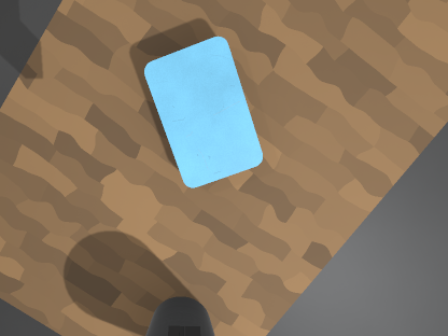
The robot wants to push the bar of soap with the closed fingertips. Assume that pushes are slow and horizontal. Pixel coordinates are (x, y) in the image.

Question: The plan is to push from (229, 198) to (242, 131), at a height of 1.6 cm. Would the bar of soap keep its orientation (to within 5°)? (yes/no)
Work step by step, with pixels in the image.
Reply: In the image, it goes mostly up.
The center of mass is at (204, 114).
The push's line passes right of the center of mass.
Pushing up, right of the center of mass, turns it counterclockwise.
Answer: no
